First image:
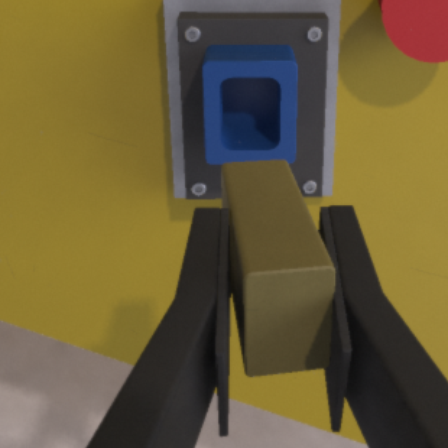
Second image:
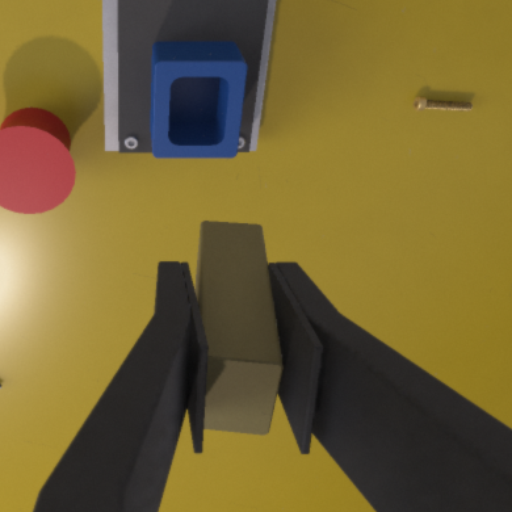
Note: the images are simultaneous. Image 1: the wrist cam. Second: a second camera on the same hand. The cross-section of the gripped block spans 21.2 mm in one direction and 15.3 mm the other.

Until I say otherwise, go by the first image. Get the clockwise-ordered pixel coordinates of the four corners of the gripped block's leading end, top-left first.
(220, 162), (287, 158), (286, 239), (222, 244)

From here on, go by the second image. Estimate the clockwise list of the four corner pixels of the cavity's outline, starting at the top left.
(170, 77), (230, 76), (223, 145), (167, 145)

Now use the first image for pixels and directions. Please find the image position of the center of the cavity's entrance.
(250, 114)

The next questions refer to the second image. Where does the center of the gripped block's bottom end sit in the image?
(227, 255)

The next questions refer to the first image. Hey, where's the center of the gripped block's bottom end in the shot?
(254, 201)

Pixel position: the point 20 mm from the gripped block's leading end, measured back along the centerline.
(267, 246)

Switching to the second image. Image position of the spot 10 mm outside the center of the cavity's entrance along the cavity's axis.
(201, 123)

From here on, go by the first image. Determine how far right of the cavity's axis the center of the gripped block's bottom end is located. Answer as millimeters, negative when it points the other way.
0

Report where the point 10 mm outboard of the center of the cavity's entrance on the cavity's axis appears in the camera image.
(250, 124)

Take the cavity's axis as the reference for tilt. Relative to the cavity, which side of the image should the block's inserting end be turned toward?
Right

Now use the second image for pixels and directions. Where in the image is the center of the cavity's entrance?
(198, 112)

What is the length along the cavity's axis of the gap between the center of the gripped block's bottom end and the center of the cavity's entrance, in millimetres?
77

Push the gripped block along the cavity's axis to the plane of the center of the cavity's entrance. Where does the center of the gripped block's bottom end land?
(196, 128)

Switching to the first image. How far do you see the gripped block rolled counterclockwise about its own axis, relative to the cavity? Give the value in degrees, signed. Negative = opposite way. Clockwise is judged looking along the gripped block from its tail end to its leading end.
-0.2

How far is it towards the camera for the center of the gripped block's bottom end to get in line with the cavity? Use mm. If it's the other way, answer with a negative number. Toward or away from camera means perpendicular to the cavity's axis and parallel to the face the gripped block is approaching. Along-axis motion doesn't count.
-6

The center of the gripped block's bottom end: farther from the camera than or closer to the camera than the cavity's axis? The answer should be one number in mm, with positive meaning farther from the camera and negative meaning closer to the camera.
-6

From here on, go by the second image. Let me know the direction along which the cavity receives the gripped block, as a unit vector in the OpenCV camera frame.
[0.01, -0.53, 0.85]

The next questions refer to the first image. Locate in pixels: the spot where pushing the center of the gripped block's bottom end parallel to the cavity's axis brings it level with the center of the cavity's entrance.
(250, 97)

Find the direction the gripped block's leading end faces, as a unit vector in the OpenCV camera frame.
[-0.18, -0.35, 0.92]

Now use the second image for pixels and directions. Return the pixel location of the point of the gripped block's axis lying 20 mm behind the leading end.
(230, 308)
